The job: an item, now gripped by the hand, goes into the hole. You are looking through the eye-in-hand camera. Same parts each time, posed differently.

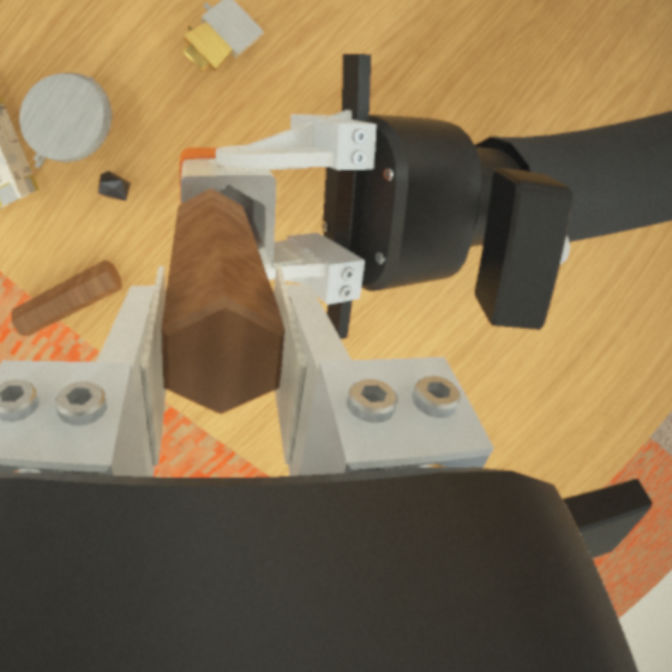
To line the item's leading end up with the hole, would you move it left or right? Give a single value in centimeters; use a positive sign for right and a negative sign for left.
0.61

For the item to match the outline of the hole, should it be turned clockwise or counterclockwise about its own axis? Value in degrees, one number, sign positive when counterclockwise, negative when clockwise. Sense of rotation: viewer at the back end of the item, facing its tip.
2

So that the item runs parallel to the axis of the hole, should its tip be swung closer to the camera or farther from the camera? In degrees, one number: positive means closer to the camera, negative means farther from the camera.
1

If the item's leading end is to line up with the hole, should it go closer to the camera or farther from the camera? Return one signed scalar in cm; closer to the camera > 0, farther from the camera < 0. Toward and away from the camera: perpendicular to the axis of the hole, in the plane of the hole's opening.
-0.31

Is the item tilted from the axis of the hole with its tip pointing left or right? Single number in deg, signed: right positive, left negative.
0

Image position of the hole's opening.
(228, 226)

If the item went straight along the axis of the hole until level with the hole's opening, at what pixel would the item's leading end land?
(209, 221)

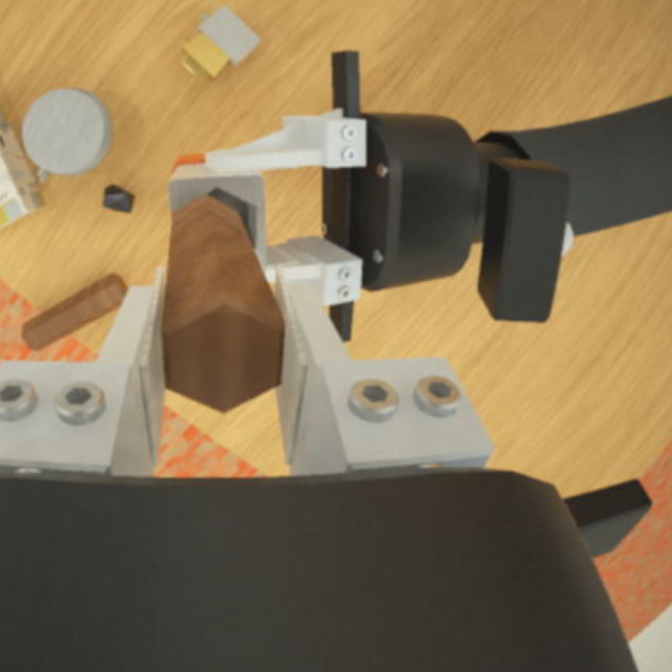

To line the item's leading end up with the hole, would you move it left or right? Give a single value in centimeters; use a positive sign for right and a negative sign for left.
0.48

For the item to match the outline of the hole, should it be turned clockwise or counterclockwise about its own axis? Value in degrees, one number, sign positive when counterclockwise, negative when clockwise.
3

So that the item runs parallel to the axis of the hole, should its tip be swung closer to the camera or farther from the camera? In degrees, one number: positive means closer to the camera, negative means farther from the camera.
0

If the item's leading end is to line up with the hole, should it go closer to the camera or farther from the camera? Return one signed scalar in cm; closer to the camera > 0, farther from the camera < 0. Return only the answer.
-0.07

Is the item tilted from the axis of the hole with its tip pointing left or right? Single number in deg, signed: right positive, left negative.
-3

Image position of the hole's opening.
(218, 228)

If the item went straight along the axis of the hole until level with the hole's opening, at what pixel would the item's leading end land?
(205, 227)

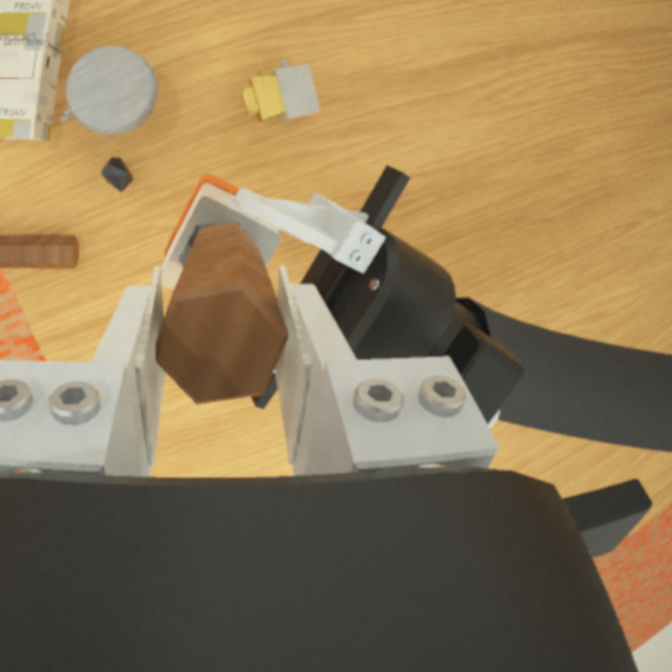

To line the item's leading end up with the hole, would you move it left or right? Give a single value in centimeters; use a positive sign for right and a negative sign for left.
-0.16

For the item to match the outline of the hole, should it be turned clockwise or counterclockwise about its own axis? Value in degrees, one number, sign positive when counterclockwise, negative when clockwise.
-8

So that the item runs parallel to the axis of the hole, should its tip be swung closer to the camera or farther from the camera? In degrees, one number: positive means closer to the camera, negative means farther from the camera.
5

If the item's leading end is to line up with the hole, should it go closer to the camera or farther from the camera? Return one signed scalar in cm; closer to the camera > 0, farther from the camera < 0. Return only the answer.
-0.28

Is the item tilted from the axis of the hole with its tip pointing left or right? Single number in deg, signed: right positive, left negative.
1

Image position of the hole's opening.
(219, 258)

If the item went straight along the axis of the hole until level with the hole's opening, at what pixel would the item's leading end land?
(223, 251)

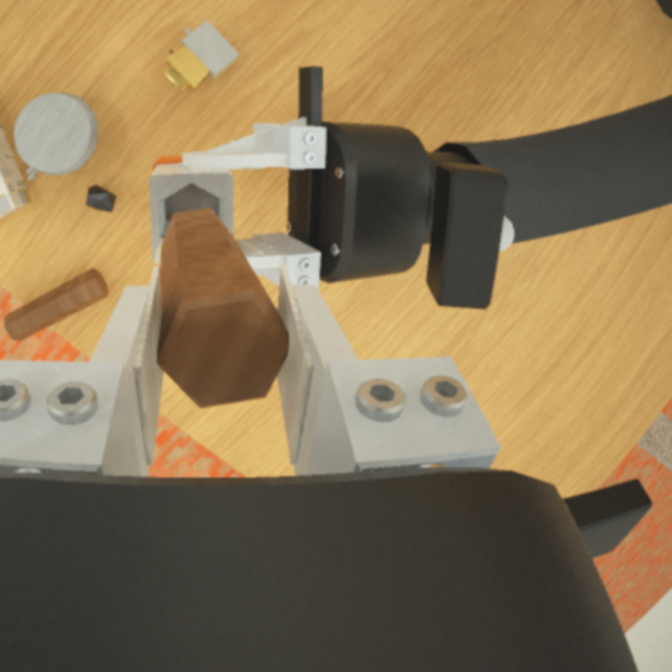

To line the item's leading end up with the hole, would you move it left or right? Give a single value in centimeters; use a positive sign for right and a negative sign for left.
-0.15

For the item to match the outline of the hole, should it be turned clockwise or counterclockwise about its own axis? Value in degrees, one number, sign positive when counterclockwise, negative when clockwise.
23

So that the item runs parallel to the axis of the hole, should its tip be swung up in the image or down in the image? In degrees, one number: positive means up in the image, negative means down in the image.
2

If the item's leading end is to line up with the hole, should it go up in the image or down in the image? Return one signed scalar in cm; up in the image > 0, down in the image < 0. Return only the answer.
0.16

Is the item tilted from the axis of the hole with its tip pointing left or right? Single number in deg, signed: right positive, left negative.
-3

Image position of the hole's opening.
(192, 219)

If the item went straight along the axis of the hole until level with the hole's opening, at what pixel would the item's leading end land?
(195, 223)

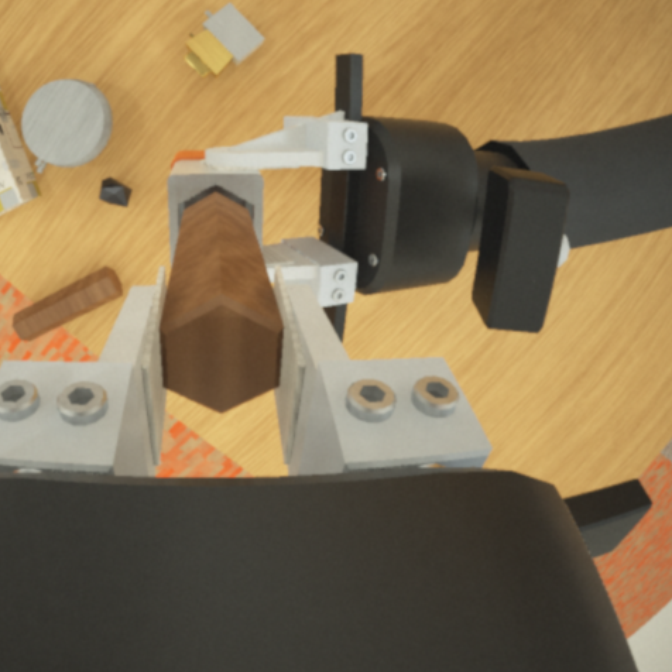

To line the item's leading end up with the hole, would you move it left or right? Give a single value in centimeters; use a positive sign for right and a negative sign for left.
0.00

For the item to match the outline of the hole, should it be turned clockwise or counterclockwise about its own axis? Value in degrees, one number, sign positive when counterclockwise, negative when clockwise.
0

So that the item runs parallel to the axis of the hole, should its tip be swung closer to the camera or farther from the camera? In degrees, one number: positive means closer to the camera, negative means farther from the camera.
0

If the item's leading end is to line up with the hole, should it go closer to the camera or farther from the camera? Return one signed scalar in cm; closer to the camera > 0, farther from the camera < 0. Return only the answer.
0.00

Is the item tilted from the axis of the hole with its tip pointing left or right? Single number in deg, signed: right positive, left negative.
0

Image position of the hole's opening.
(215, 225)

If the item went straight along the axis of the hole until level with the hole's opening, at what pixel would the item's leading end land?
(215, 225)

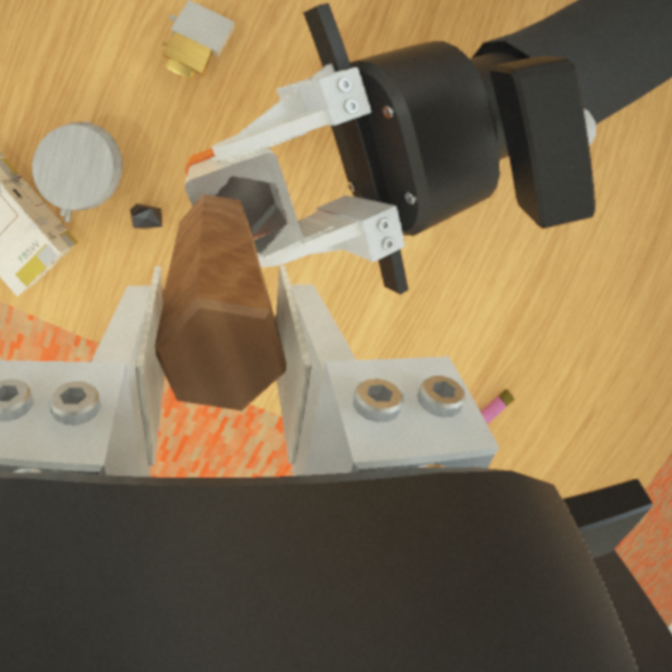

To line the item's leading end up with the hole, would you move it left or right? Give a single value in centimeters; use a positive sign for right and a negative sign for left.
1.08

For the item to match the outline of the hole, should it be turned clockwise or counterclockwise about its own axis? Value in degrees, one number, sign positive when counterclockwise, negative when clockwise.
1

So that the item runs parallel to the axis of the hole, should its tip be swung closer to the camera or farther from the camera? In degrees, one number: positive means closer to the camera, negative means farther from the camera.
0

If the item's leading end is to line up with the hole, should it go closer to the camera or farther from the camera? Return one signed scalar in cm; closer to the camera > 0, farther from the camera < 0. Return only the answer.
0.21

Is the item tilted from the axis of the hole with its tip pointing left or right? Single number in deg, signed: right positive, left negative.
0

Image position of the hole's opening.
(246, 215)

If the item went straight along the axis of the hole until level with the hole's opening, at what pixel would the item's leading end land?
(215, 226)

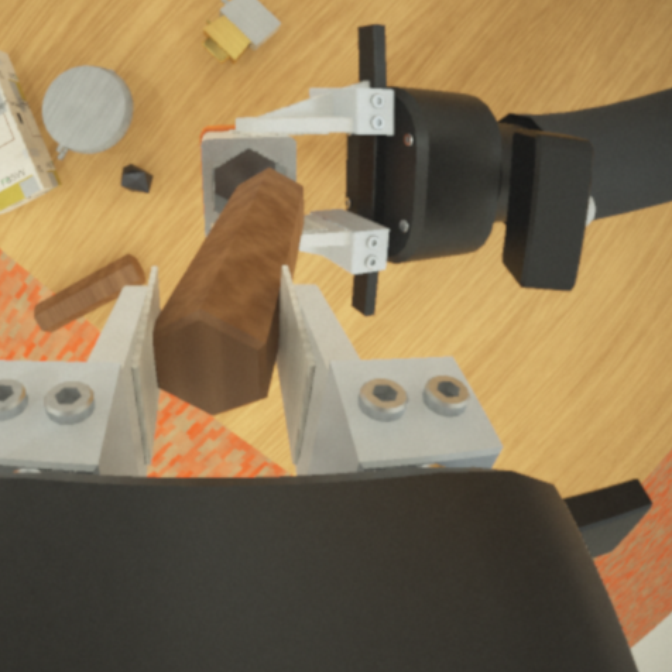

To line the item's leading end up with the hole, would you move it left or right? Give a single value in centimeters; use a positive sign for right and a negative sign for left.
-0.68

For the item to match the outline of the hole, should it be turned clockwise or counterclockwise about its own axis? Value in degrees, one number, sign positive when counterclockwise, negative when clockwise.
-2

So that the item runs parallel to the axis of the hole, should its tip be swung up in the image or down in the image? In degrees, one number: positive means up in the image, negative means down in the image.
-8

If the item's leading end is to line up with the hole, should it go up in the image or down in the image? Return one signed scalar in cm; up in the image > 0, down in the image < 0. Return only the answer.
0.27

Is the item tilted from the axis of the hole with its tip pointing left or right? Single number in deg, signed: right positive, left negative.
13

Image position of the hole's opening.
(250, 190)

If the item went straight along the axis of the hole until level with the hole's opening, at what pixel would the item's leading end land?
(269, 198)

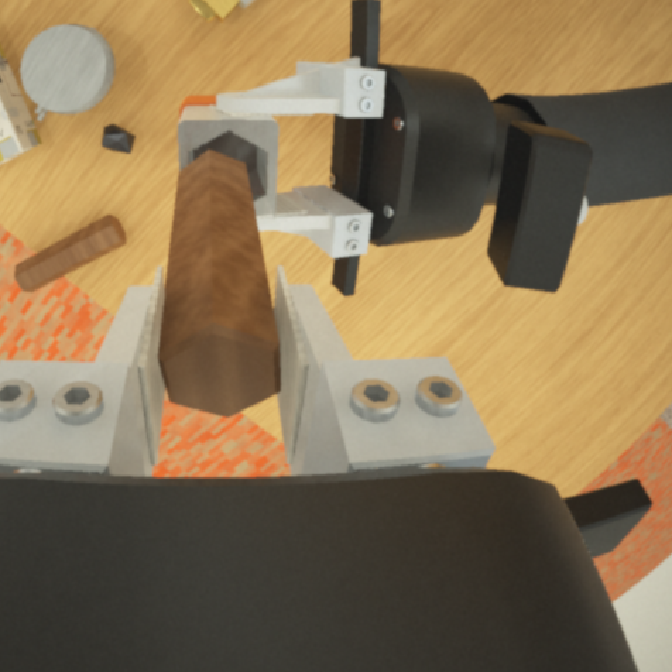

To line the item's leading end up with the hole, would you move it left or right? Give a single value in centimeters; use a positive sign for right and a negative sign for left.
0.49

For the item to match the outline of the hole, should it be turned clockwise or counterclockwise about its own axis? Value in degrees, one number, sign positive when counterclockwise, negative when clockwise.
-7

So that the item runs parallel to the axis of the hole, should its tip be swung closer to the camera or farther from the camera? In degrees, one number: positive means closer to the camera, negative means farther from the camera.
-6

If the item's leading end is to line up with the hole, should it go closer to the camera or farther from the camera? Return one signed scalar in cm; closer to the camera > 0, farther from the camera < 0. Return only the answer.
0.26

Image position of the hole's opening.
(228, 173)

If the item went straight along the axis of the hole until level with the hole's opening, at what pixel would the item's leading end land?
(214, 182)
